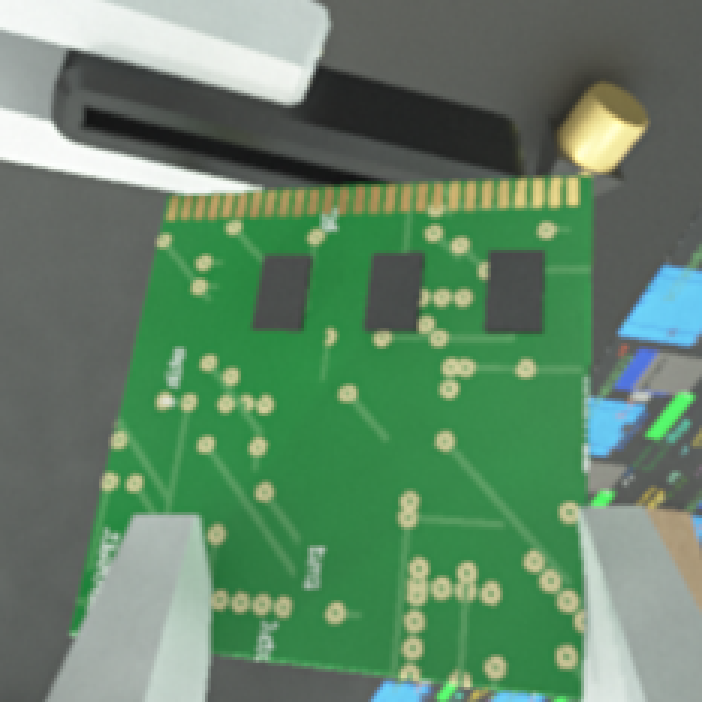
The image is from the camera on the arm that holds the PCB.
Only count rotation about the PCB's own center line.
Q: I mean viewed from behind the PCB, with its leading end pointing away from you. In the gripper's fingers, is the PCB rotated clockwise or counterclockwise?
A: counterclockwise
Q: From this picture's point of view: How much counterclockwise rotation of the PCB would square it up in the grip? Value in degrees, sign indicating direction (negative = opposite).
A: -15
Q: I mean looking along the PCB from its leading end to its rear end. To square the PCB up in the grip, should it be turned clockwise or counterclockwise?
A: counterclockwise
